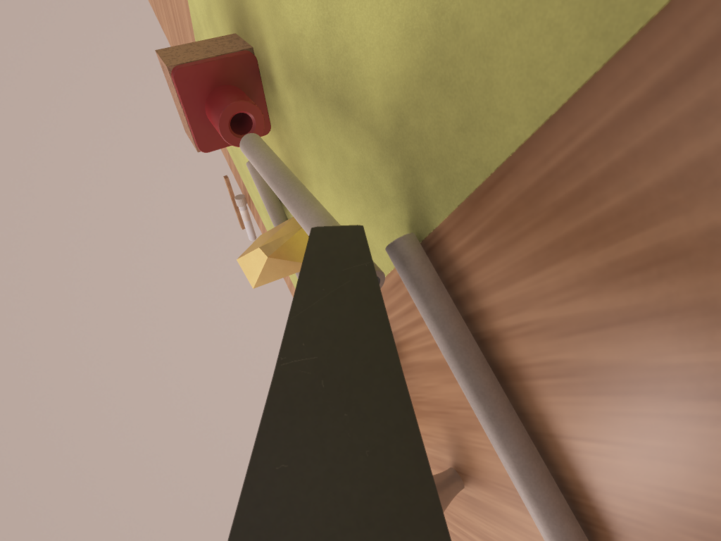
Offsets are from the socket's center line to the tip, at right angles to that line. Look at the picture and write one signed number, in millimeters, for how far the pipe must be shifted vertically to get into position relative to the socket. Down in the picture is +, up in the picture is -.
-2 mm
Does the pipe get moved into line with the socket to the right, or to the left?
right
